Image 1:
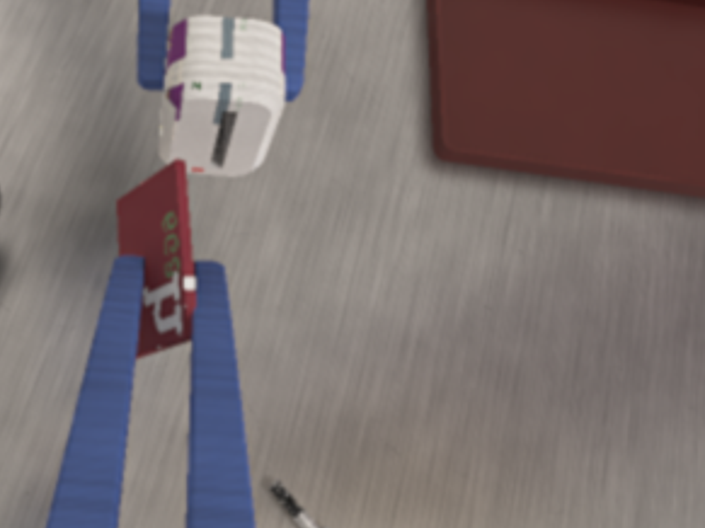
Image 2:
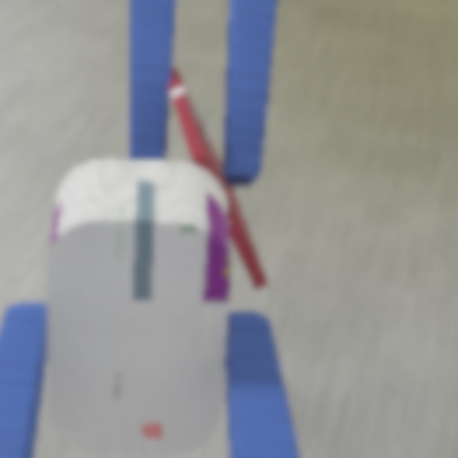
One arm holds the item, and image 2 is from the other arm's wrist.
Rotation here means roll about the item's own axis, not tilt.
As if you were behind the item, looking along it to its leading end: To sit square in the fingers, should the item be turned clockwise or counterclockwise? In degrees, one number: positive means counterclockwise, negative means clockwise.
29

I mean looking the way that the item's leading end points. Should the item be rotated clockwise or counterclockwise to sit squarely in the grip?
Counterclockwise
